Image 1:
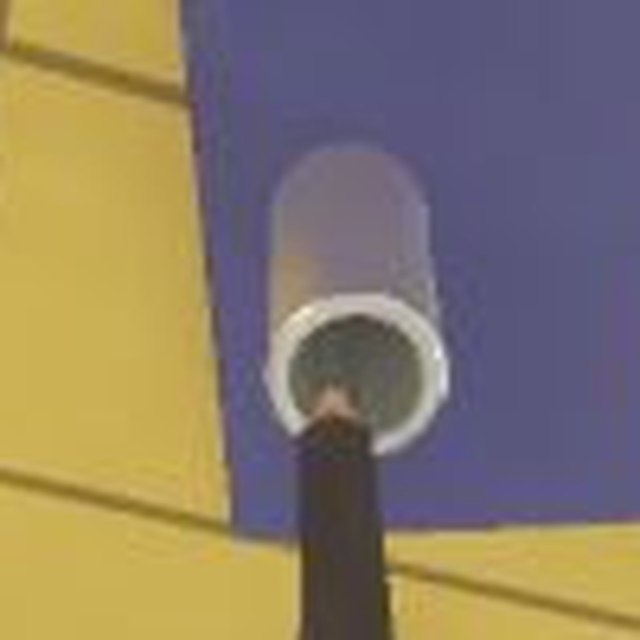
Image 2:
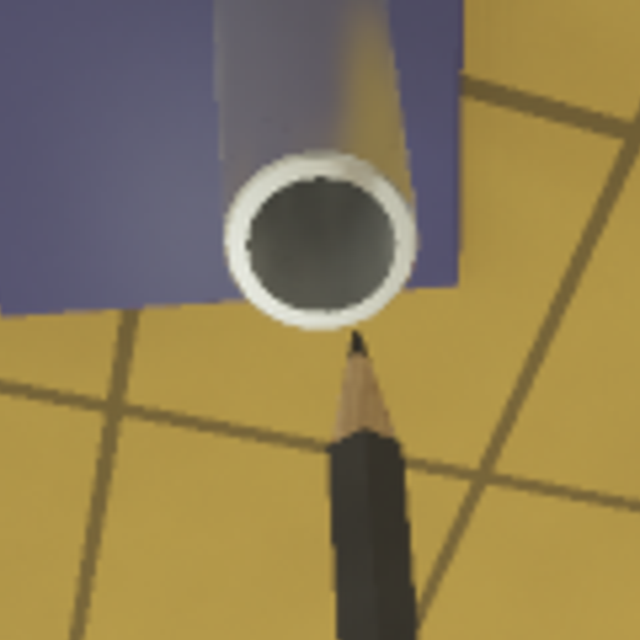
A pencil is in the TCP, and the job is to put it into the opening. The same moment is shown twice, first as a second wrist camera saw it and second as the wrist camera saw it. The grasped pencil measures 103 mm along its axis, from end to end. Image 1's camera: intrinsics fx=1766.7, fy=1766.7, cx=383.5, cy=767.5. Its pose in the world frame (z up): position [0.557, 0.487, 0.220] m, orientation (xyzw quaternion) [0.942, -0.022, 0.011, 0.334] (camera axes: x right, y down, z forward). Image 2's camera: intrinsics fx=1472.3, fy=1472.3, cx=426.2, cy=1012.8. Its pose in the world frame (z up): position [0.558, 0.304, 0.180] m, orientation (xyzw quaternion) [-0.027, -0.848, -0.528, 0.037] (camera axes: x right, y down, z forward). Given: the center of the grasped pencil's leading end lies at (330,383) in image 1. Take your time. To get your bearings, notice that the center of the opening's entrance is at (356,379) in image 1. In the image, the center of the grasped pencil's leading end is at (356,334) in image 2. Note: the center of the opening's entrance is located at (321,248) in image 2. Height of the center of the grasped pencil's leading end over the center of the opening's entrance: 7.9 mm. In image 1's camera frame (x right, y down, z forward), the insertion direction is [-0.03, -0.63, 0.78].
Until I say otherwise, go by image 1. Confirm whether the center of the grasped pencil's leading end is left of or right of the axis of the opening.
left
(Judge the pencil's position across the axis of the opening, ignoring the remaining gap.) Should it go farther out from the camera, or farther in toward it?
Farther out from the camera, 4 mm.
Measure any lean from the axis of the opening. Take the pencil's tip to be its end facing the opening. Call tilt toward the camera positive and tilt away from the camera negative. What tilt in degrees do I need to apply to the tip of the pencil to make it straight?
+3°
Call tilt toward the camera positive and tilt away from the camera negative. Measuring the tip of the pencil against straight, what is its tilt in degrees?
-3°
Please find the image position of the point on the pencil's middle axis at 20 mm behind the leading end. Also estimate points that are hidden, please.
(336,470)
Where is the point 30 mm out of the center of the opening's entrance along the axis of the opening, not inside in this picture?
(363,526)
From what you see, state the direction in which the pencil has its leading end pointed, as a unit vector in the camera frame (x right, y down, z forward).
[-0.05, -0.58, 0.81]
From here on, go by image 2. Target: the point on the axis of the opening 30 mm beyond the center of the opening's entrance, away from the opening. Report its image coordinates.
(341,471)
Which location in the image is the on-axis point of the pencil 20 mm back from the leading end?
(367,493)
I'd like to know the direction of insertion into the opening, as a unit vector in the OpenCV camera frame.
[-0.09, -0.89, 0.44]
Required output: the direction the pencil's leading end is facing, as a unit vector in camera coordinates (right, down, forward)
[-0.07, -0.92, 0.39]
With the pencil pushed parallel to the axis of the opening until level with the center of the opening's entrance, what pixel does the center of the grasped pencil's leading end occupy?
(351,279)
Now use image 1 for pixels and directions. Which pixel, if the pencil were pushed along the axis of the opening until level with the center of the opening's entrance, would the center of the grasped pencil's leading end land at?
(329,348)
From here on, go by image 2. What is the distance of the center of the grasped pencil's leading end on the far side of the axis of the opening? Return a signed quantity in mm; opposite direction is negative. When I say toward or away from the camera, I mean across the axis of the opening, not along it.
4
